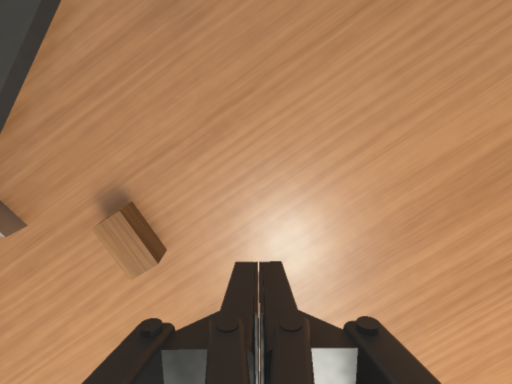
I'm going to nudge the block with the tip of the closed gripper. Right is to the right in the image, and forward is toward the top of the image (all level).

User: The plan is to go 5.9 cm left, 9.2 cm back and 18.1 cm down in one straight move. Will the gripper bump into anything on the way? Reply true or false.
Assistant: false
